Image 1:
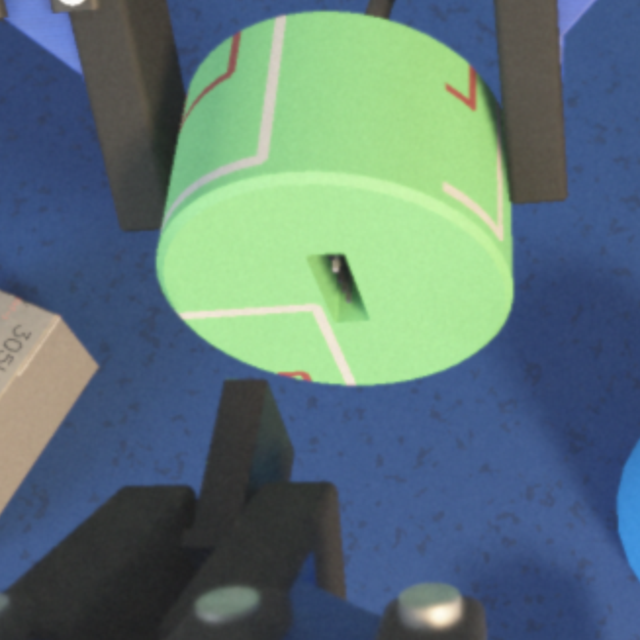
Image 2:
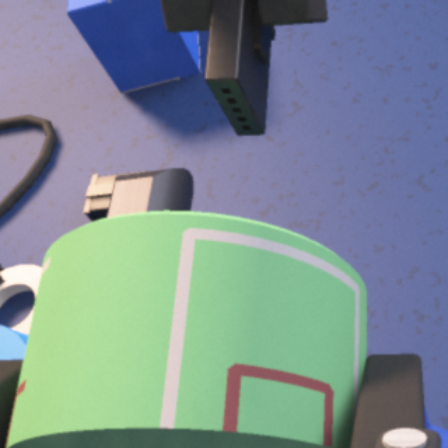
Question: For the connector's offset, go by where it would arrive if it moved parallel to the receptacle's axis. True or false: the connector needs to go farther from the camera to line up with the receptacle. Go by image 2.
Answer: True

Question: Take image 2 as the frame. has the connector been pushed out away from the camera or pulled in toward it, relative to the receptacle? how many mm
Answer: pulled in toward the camera, 11 mm

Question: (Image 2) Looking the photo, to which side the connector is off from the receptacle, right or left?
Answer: Right

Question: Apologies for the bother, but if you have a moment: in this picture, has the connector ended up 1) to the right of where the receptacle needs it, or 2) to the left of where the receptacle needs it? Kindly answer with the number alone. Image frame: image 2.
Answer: 1

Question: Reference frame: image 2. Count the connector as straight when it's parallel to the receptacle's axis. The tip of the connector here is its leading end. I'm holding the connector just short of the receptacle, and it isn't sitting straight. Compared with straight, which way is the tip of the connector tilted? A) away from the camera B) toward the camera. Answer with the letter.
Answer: A
